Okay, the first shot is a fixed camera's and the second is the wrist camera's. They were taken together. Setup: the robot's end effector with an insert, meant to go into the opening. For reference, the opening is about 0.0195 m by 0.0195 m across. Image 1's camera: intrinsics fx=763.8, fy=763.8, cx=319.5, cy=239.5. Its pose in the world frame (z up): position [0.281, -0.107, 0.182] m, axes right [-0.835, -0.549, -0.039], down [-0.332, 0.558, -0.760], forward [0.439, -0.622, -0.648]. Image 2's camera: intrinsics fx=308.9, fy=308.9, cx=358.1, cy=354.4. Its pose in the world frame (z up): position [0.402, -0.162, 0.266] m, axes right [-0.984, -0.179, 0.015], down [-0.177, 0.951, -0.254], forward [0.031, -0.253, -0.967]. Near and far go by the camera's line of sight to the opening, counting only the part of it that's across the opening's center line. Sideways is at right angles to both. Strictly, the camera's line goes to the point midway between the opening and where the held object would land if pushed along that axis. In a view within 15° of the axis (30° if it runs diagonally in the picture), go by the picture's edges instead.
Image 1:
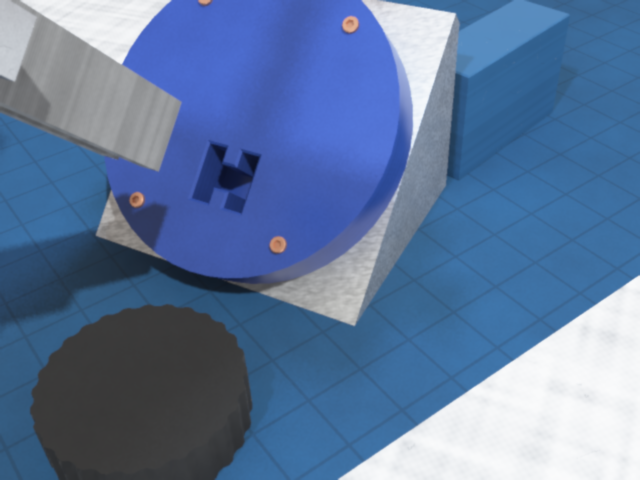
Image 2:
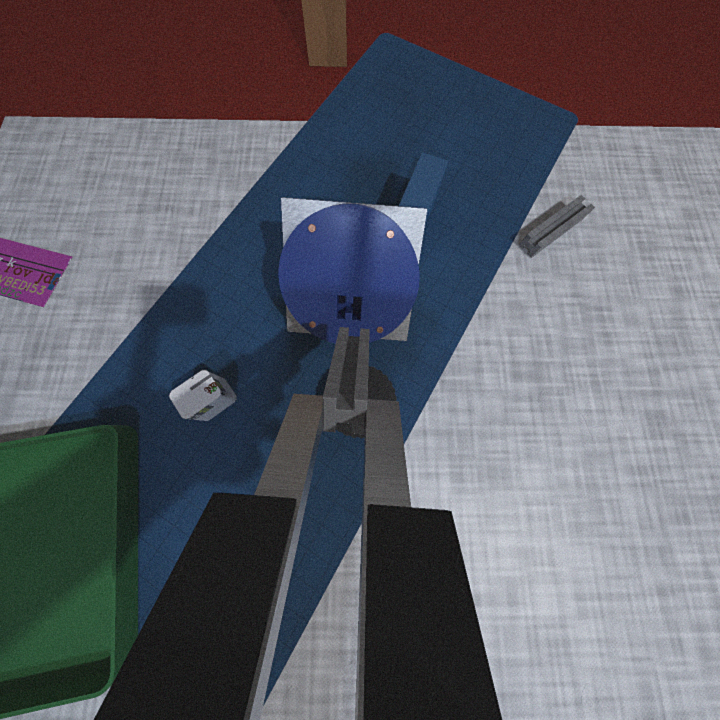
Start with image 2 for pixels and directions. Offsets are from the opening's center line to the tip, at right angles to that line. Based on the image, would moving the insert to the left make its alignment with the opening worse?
No

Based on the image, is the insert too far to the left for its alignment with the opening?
No

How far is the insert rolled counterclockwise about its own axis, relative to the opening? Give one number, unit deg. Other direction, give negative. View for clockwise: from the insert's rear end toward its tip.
0

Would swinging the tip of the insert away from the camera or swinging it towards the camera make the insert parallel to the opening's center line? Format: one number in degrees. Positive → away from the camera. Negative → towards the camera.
0
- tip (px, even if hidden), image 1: (142,129)
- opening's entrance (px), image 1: (224,177)
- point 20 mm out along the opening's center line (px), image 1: (194,162)
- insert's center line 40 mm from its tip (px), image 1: (33,73)
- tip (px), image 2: (353,341)
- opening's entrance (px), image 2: (348,308)
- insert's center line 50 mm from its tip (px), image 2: (348,385)
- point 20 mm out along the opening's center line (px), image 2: (346,317)
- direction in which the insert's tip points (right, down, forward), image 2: [0.04, -0.47, 0.88]
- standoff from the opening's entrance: 5.93 cm
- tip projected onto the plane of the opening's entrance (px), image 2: (358,308)
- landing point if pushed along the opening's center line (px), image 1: (243,181)
